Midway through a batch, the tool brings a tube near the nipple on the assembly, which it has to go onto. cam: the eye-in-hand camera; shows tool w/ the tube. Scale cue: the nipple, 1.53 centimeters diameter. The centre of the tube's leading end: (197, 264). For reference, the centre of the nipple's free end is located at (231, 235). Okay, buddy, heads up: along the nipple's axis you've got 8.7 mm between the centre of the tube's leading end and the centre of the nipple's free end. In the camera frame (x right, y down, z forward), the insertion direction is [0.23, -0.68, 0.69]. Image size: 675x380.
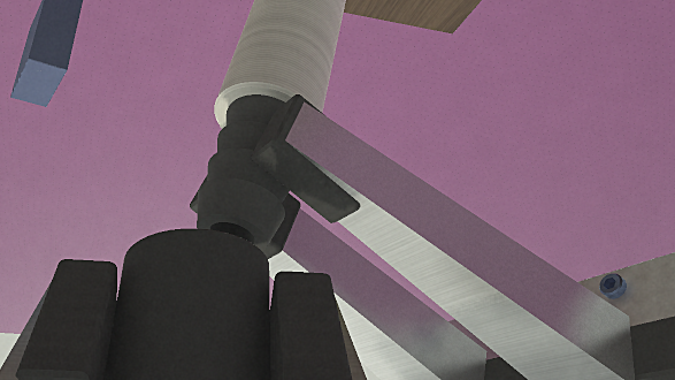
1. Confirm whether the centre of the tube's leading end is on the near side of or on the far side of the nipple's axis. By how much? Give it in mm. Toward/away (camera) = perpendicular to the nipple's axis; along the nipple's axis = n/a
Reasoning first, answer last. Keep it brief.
Leading end at (197, 264), nipple at (231, 235)
Gap along the axis ≈ 8.7 mm
Pushed straight on, it lands at (213, 214)
Its miss has a component of 15.0 px to the near side
Scale that way ≈ 3.16 px/mm
Offset = 15.0 / 3.16 = 4.7 mm
=> 4.7 mm to the near side
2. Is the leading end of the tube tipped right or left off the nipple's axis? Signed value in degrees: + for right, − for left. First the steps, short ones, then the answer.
Leading end at (197, 264)
10 mm back along its center line: (191, 334)
If it were straight, that would be at (175, 331)
The difference has a component of 16.5 px right
At about 7.39 px/mm, that's 16.5 / 7.39 = 2.2 mm
Its rear end leans asin(2.2 / 10) = 13° that way, so its leading end points left
=> -13
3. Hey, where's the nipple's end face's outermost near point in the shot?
(238, 217)
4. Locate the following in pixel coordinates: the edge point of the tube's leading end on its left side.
(124, 257)
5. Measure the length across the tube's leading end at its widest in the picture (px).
145
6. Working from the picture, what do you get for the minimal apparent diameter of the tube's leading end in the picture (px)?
68
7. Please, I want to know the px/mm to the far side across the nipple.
3.0
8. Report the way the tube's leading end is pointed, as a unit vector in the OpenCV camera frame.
[0.01, -0.71, 0.70]
